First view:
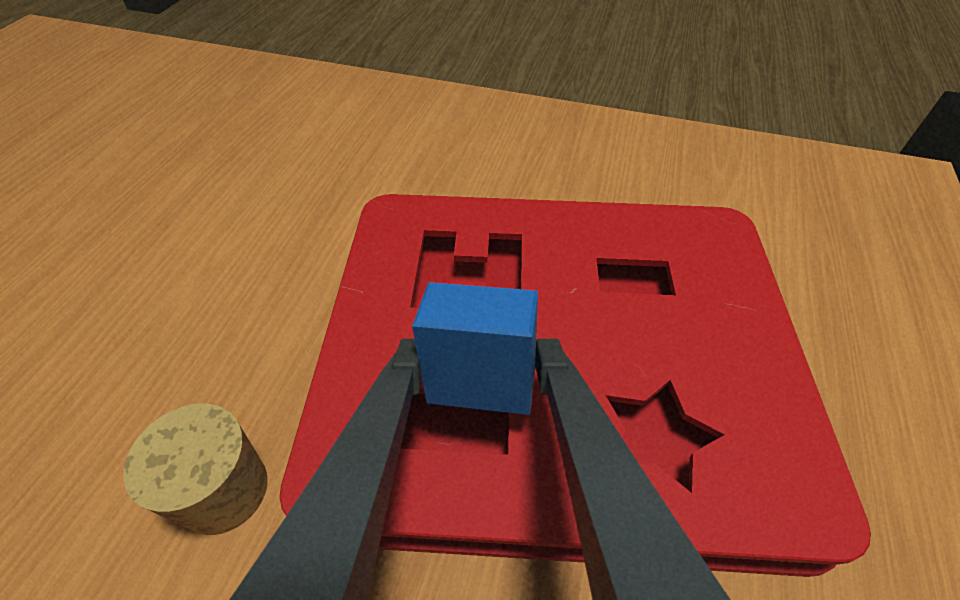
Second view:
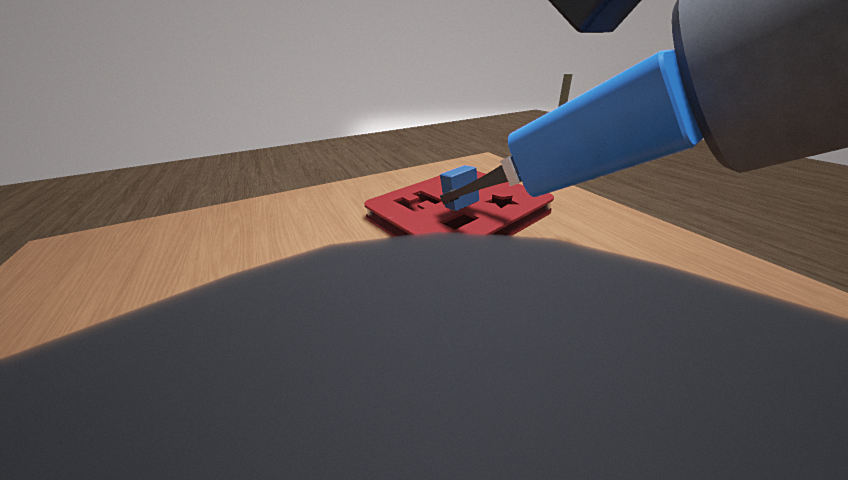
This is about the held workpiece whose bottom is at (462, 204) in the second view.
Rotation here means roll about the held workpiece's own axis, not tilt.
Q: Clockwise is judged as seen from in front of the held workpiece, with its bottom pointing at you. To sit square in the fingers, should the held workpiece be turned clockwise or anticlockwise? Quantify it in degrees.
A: clockwise, 10°
